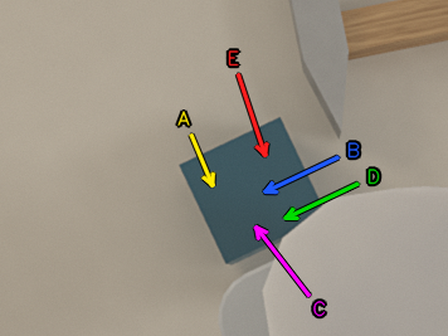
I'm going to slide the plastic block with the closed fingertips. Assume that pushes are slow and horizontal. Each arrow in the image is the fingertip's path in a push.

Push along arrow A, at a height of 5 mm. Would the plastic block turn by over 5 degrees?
Yes

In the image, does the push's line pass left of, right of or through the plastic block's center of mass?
Left of it

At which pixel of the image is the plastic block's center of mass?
(255, 194)

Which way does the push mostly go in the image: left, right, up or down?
down

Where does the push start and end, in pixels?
From (191, 135) to (212, 185)
